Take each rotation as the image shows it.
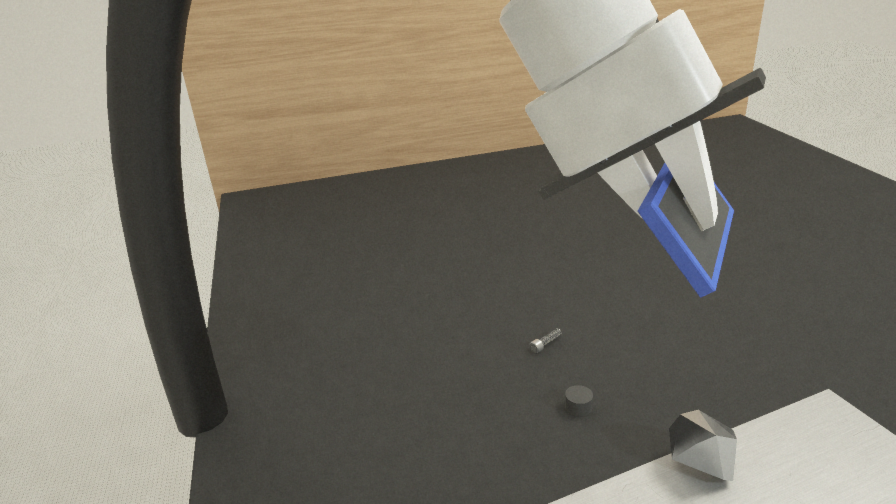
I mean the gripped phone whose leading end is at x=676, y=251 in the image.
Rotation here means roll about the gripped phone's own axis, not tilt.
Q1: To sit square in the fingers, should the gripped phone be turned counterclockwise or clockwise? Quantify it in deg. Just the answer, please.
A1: 6° clockwise
